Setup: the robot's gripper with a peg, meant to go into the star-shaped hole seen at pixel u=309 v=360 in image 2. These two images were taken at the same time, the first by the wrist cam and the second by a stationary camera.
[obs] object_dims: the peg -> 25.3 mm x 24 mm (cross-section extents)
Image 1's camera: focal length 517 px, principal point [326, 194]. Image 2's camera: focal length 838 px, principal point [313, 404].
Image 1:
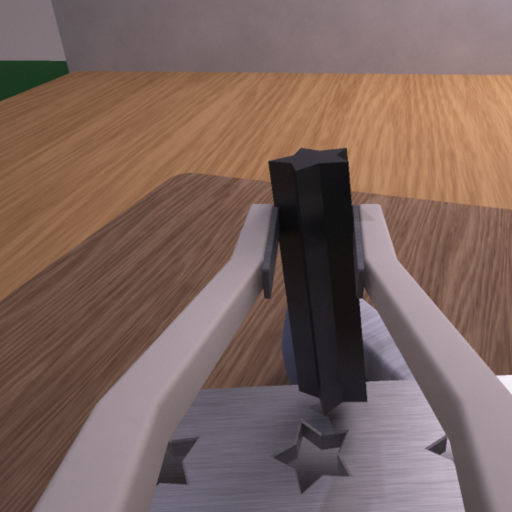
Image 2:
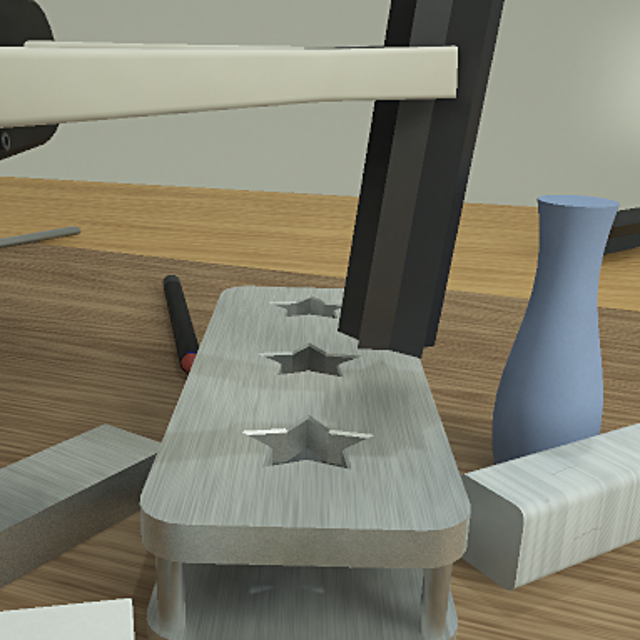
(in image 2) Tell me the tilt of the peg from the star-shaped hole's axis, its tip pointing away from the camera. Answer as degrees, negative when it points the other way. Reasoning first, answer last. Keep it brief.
If it were straight, the peg would be seen about 72° from end-on
It's seen about 76° from end-on
Its top leans 76 - 72 = 4° away from the camera, so its tip points towards the camera
Final answer: -4
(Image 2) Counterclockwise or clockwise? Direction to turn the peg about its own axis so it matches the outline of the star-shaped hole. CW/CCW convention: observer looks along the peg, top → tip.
Counterclockwise
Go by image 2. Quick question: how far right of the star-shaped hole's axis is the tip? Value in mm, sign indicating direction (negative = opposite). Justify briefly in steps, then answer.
Tip at [386, 342], star-shaped hole at [309, 360]
Gap along the axis ≈ 8.2 mm
Pushed straight in, it lands at [384, 373]
Its miss has a component of 76.3 px right
Scale that way ≈ 3.85 px/mm
Offset = 76.3 / 3.85 = 19.8 mm
Final answer: 19.8
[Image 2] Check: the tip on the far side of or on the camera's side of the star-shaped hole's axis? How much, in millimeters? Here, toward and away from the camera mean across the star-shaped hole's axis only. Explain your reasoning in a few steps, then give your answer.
Image 2: tip at [386, 342], star-shaped hole at [309, 360]
Image 1: tip at [336, 388], star-shaped hole at [314, 453]
Let g be the gap along the axis, d the offset away from image 2's camera, and s the offset to the right in image 2
s ≈ 19.8 mm
In image 2 it looks 5.0 mm out along the axis: 0.94 g + 0.33 d - 0.02 s = 5.0
In image 1 it looks 9.0 mm across the axis (right is positive): -1.0 d + 0.09 s = 9.0
Solving: g = 8.3 mm, d = -7.2 mm
Final answer: Camera's side, 7.2 mm
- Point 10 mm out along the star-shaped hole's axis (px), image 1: [313, 433]
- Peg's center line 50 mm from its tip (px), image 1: [323, 263]
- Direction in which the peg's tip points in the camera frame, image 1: [0.09, 0.94, 0.34]
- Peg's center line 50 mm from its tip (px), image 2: [424, 137]
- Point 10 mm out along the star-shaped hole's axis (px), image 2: [310, 324]
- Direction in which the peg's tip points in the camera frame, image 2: [-0.15, 0.93, 0.32]
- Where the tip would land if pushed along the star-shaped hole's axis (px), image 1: [336, 404]
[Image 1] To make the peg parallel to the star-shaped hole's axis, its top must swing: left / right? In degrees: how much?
Right, 3°
